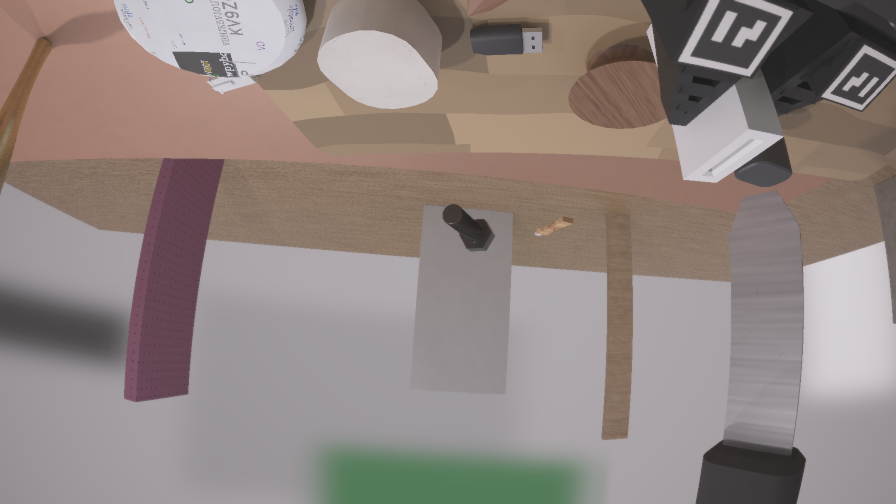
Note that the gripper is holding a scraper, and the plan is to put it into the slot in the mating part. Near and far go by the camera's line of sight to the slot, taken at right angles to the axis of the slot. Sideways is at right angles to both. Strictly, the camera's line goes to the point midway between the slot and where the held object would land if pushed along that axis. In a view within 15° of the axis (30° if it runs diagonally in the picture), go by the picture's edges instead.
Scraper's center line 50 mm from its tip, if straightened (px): (777, 436)
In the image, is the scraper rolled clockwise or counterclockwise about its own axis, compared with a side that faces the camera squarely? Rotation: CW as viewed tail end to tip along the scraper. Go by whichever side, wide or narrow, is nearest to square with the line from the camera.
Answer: Counterclockwise
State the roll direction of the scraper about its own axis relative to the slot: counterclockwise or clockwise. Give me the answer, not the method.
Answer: Clockwise
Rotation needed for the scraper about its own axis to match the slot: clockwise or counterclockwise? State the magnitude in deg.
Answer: Counterclockwise, 29°
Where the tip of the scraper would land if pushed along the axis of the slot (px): (751, 158)
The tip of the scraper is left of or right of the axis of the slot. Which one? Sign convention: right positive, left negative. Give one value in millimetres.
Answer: 4.9
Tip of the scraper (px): (759, 193)
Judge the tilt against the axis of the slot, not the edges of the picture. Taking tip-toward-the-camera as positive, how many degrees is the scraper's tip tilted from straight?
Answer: 5 degrees
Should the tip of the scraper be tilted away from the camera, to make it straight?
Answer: Yes
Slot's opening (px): (730, 159)
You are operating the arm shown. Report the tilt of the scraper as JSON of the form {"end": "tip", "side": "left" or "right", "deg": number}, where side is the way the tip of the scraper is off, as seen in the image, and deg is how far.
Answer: {"end": "tip", "side": "right", "deg": 5}
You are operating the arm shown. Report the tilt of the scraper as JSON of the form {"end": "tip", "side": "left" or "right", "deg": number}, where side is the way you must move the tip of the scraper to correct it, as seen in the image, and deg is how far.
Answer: {"end": "tip", "side": "left", "deg": 5}
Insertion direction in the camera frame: [0.00, -0.97, 0.22]
